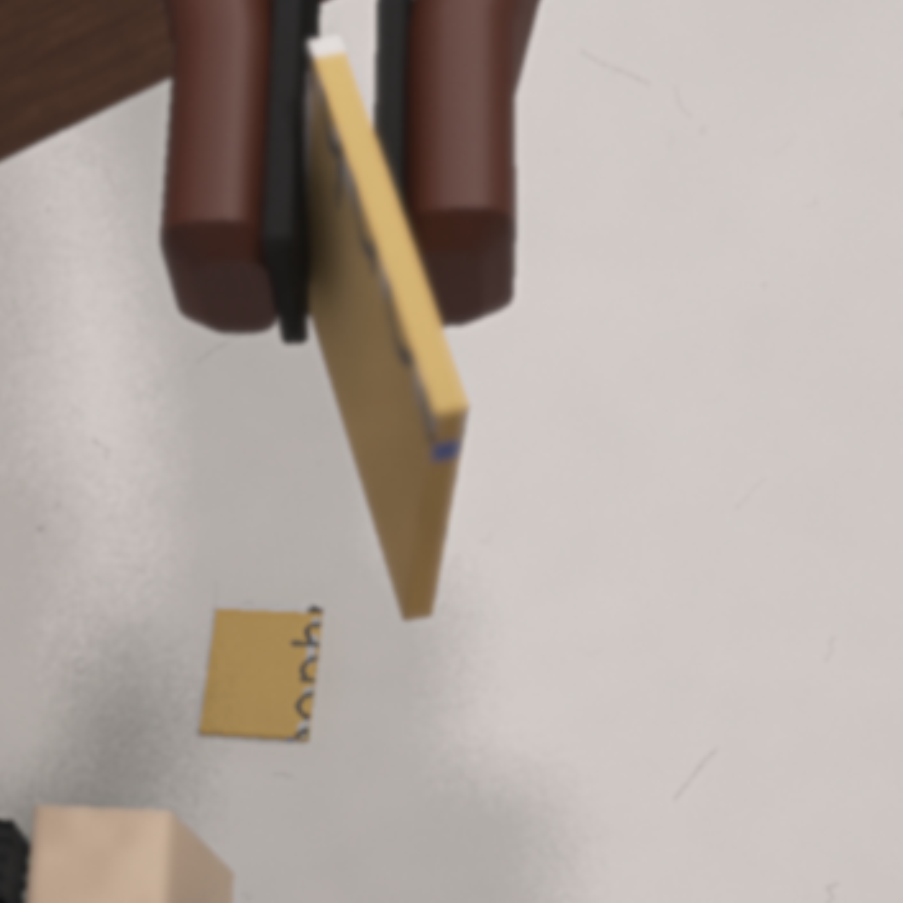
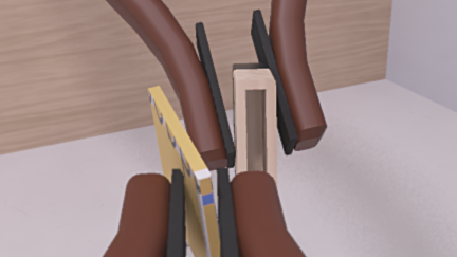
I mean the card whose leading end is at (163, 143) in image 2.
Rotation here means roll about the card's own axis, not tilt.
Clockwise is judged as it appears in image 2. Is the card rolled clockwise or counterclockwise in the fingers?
counterclockwise

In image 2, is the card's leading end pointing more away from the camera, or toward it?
away
